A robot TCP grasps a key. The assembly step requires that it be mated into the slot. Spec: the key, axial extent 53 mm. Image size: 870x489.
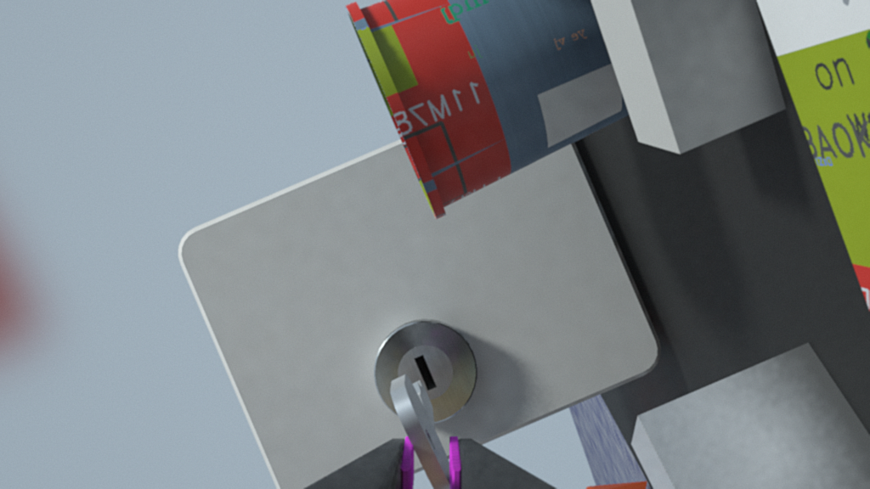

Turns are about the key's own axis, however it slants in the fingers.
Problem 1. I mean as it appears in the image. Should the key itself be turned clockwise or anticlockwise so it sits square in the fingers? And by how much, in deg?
26° clockwise
